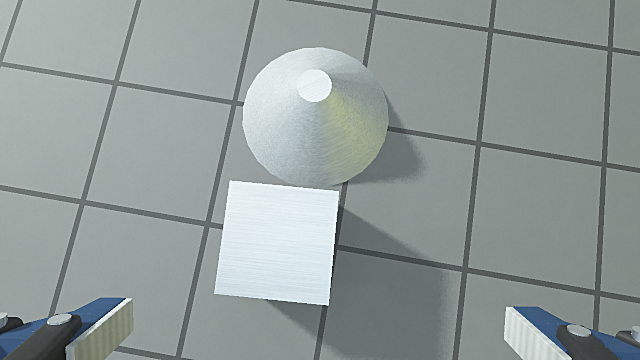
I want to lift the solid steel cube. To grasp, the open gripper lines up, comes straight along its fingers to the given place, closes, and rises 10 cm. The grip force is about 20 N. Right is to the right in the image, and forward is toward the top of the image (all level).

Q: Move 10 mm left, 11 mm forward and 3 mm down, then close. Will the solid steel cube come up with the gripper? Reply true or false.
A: false

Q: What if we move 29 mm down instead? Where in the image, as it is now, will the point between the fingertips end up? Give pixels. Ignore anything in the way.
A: (319, 301)

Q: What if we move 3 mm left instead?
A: (307, 318)
